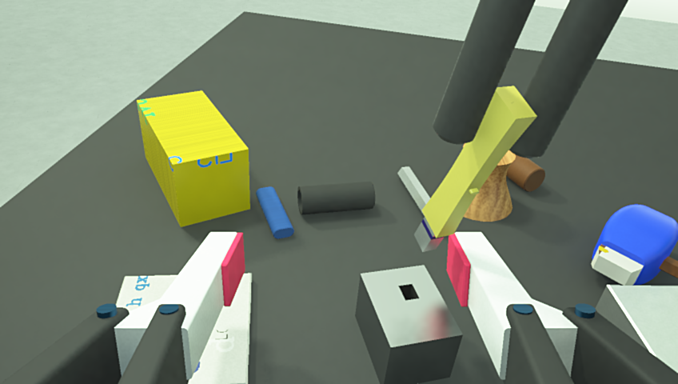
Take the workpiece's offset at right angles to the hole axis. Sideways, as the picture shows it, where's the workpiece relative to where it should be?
Too far right
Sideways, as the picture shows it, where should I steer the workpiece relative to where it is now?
Further left
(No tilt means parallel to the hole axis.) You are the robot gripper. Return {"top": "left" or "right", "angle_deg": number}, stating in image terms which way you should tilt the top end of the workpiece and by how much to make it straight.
{"top": "left", "angle_deg": 13}
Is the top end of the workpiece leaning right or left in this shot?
Right.
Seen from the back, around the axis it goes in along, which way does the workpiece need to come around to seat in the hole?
Clockwise
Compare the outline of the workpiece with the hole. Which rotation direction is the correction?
Clockwise
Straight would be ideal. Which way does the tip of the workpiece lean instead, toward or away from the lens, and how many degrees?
Away from the lens, 14°
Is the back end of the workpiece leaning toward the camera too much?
Yes
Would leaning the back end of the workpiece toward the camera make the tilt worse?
Yes
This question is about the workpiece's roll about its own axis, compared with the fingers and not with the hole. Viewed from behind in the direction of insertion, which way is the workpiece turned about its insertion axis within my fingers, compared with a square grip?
Anticlockwise
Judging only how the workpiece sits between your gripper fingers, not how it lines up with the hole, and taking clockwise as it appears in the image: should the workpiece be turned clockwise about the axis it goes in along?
Yes
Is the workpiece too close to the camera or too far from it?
Too far
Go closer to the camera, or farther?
Closer.
